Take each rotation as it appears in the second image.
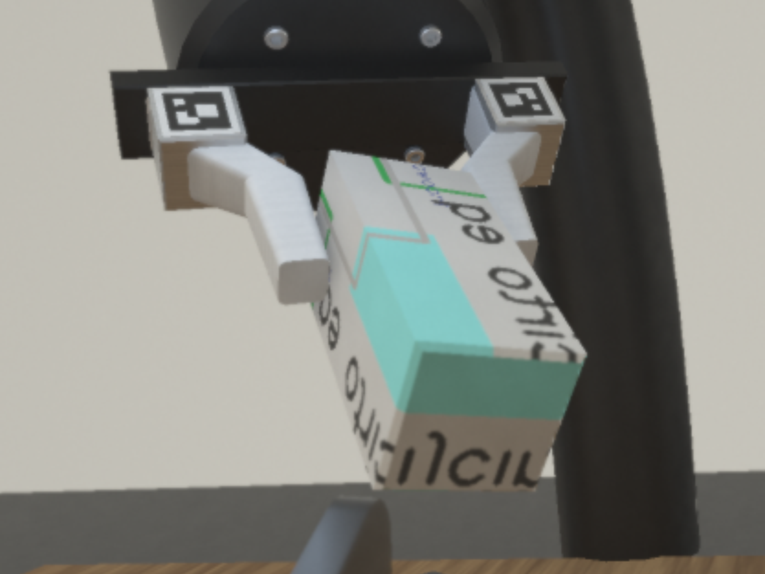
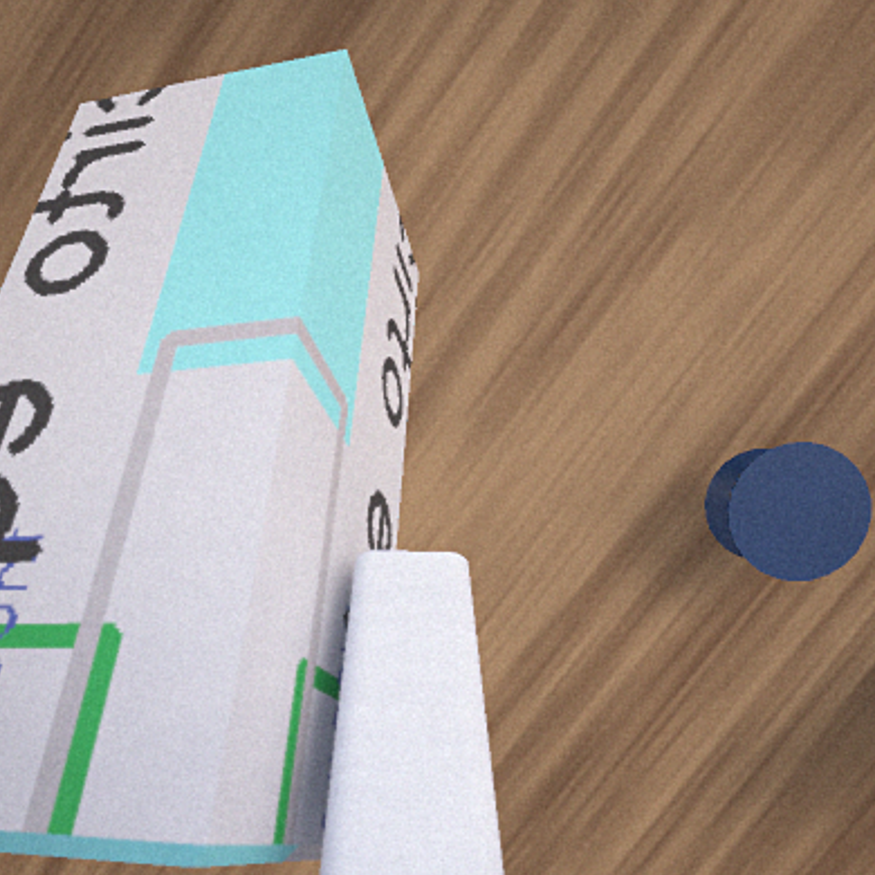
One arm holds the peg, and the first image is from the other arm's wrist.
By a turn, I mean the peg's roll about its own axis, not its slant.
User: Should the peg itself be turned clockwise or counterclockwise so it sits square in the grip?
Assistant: Clockwise
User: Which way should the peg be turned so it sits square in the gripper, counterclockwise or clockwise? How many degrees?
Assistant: 12.1 degrees clockwise
